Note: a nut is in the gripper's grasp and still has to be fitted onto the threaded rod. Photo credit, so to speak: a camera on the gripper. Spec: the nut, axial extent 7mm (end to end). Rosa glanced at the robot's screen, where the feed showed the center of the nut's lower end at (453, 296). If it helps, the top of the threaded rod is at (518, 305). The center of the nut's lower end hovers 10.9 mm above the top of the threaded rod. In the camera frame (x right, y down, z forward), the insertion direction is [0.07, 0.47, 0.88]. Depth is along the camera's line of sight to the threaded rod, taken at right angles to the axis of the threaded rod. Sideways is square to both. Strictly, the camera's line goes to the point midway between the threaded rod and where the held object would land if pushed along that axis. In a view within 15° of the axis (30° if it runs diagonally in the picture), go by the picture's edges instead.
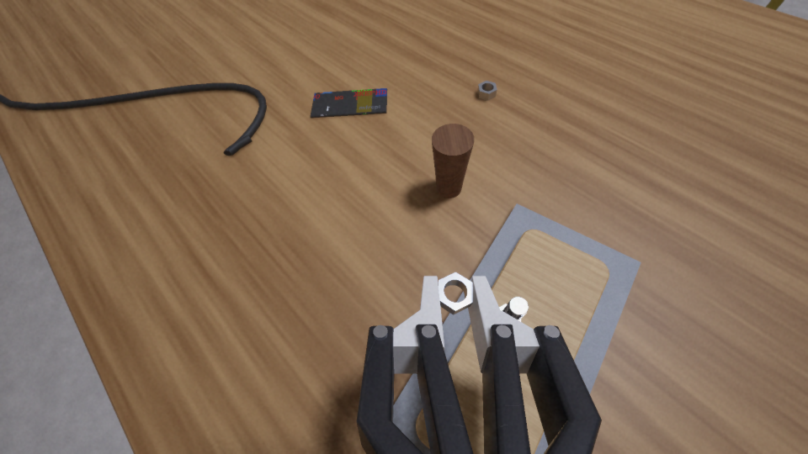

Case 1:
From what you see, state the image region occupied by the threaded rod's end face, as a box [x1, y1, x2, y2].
[509, 296, 528, 315]
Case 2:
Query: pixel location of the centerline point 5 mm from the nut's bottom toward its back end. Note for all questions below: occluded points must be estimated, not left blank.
(455, 292)
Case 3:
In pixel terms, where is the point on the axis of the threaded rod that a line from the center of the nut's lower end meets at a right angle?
(525, 298)
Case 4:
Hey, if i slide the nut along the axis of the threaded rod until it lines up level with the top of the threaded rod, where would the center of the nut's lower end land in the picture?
(451, 303)
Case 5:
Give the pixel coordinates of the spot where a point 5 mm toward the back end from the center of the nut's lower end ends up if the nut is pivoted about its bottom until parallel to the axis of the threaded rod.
(454, 292)
